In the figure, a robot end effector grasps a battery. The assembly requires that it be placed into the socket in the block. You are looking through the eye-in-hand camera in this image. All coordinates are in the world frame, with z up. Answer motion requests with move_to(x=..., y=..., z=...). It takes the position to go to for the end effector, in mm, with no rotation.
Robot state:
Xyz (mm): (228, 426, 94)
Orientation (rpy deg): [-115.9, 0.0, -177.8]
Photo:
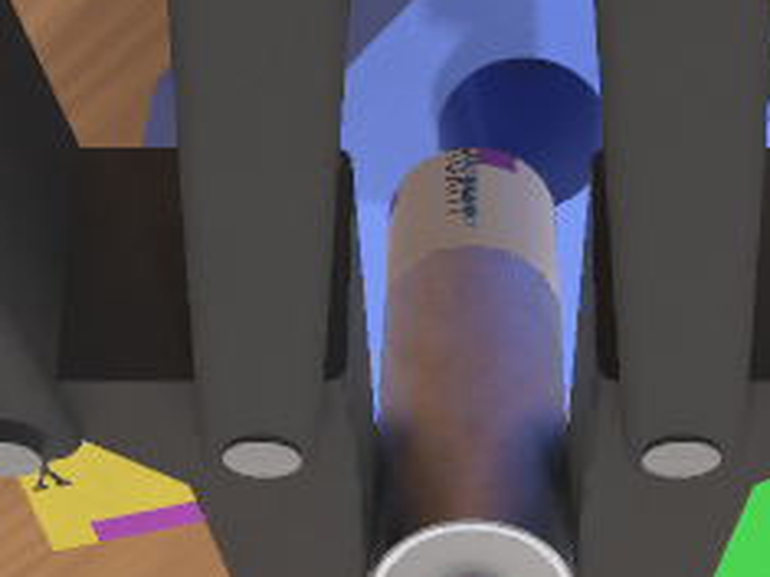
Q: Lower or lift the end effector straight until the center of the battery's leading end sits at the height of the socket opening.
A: move_to(x=228, y=426, z=82)
